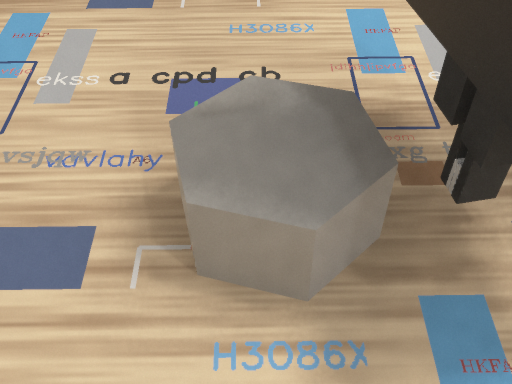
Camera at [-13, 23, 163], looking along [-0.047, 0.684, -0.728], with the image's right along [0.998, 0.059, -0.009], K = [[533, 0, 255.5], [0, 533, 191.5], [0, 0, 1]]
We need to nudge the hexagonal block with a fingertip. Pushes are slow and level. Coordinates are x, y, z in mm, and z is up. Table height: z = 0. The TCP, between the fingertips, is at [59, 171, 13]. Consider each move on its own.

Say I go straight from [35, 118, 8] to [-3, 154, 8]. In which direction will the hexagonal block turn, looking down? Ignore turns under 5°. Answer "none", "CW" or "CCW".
none

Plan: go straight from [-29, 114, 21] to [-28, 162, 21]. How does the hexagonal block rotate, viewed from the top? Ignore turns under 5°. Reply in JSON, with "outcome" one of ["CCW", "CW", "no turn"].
{"outcome": "CW"}

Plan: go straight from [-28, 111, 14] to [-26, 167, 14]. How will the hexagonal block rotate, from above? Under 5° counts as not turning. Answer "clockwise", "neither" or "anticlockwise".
clockwise
